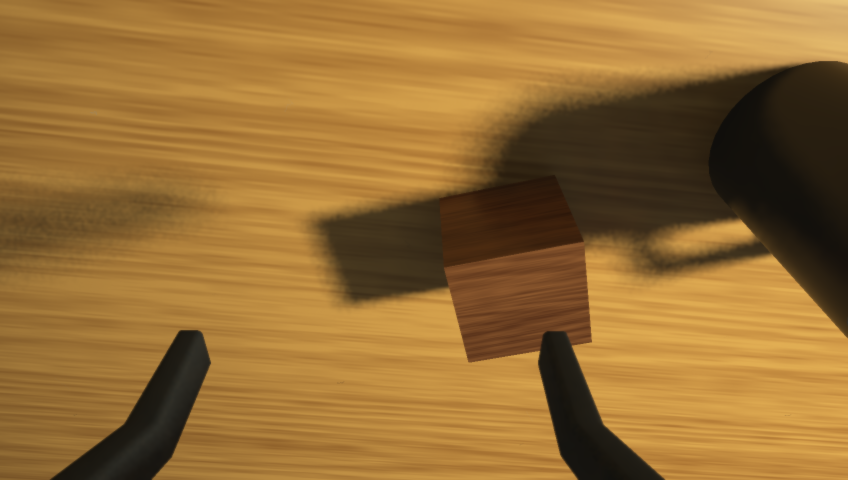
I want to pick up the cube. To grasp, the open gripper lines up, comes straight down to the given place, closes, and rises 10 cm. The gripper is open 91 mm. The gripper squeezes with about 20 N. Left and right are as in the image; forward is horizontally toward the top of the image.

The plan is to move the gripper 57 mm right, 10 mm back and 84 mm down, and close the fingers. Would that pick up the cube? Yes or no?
No

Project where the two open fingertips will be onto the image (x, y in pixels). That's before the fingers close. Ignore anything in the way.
(416, 214) and (638, 215)

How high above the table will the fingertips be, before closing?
35 mm

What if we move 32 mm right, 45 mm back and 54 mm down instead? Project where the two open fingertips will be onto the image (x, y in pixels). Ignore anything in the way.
(355, 331) and (582, 332)

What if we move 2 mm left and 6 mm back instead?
(205, 363) and (531, 364)

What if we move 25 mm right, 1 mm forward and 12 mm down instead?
(304, 314) and (616, 315)

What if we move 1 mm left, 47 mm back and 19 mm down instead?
(250, 404) and (511, 404)

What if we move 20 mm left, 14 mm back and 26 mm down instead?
(179, 322) and (460, 323)

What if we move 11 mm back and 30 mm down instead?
(242, 305) and (519, 306)
